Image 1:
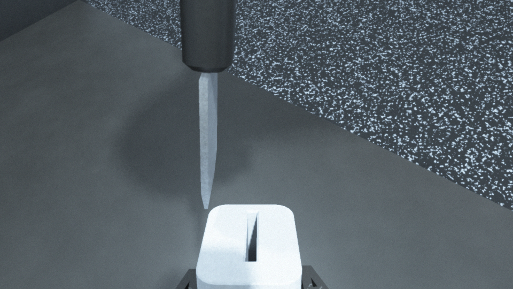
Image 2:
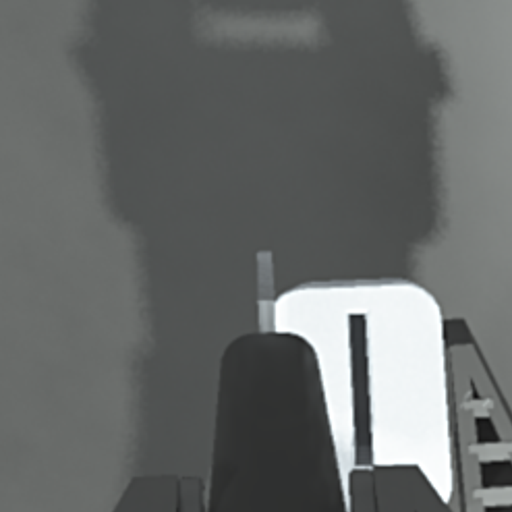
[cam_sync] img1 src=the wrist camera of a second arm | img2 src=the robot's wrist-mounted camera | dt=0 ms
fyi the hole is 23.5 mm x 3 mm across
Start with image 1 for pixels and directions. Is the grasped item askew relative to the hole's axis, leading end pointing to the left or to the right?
left
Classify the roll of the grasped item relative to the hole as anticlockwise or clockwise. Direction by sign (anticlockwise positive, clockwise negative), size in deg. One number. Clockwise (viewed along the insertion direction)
0
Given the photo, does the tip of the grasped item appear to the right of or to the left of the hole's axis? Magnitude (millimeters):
left, 12.4 mm
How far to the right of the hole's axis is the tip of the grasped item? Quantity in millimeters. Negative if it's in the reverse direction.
-12.4
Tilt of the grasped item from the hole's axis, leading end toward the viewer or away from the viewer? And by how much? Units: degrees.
away, 11°
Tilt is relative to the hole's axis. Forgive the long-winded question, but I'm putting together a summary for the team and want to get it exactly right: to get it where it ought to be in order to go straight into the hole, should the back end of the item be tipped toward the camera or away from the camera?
Away
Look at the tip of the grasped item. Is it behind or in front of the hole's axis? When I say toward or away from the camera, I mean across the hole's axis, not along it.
behind
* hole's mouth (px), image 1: (251, 233)
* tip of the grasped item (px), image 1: (209, 190)
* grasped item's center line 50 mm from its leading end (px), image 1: (209, 31)
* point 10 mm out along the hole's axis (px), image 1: (251, 203)
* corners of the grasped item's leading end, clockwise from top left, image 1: (211, 173), (214, 173), (207, 209), (204, 208)
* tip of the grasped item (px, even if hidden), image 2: (267, 315)
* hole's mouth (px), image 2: (360, 389)
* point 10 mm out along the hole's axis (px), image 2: (360, 395)
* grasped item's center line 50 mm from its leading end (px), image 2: (272, 409)
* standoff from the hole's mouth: 7.4 mm
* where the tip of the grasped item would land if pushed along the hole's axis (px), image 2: (270, 313)
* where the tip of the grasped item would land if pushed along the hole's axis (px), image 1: (210, 210)
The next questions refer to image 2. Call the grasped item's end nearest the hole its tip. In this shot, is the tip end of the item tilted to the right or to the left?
It's tilted to the left.
